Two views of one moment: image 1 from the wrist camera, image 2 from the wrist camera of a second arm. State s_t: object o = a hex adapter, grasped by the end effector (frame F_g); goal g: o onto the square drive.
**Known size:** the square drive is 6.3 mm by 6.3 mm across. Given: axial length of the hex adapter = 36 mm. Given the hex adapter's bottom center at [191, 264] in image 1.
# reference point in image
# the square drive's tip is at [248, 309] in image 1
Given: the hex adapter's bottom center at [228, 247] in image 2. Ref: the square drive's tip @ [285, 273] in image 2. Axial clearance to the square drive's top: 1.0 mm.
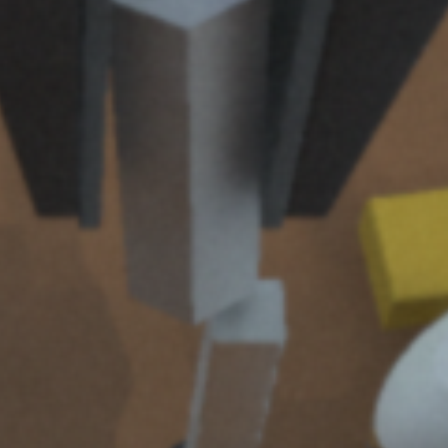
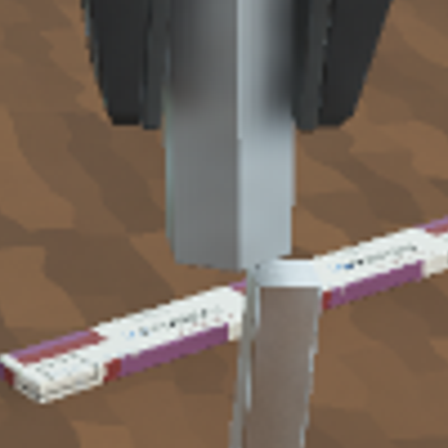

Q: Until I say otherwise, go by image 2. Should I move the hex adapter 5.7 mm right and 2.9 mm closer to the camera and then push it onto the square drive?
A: Not yet. Swing the hex adapter's rear end 5.3 degrees right, pivoting on its bottom. Then make that move, and slide it straight on.

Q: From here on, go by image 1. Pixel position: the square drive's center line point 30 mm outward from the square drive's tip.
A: [295, 74]

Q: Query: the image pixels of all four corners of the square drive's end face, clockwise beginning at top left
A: [211, 279], [282, 279], [285, 341], [213, 341]

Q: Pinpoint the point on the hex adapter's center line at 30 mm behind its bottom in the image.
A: [186, 17]

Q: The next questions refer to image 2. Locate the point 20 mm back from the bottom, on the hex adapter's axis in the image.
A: [227, 50]

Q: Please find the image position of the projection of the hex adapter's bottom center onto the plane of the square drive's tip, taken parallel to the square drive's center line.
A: [227, 256]

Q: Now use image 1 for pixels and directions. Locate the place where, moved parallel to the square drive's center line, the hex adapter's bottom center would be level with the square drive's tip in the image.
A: [190, 270]

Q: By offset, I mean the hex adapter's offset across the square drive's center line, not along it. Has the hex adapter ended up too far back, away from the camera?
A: Yes
